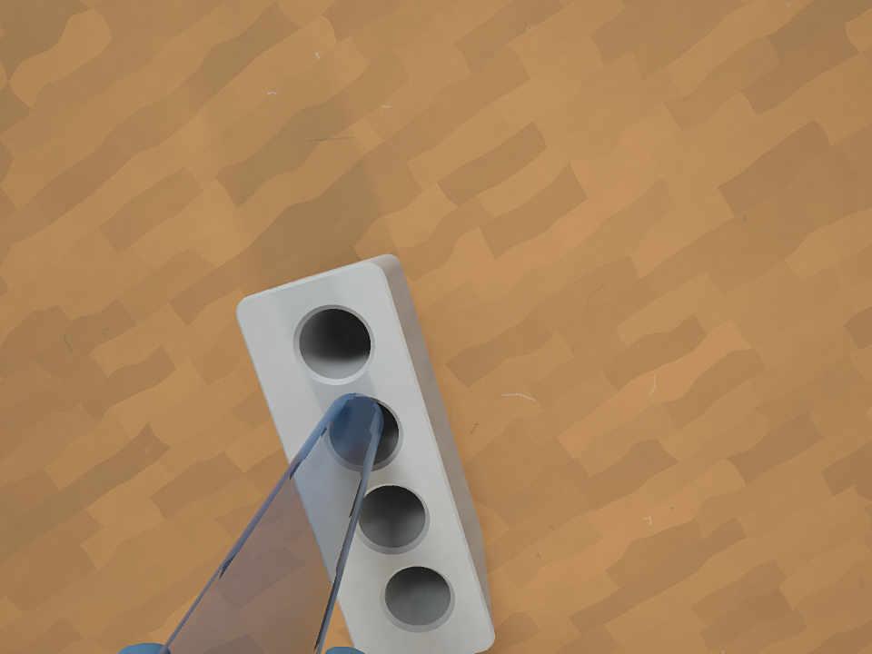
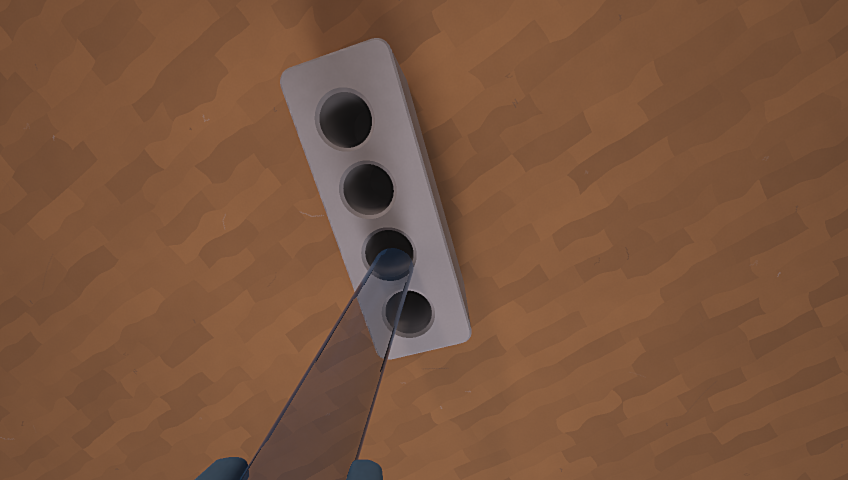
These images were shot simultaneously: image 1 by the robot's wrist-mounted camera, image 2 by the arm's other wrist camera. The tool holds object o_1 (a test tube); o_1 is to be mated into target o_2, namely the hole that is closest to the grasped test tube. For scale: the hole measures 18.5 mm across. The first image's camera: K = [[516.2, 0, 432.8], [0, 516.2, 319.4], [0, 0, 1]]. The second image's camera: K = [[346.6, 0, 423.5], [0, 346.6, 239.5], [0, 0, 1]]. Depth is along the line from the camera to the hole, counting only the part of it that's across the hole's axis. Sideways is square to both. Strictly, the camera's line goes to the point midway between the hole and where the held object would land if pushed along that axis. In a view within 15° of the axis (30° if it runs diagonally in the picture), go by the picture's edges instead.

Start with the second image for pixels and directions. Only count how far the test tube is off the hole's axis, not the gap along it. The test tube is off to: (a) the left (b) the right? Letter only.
b
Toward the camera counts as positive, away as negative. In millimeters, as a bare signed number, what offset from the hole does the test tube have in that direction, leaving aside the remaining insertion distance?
-3.0
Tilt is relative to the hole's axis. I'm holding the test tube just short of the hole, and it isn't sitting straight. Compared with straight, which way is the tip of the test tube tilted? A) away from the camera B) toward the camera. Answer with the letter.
B
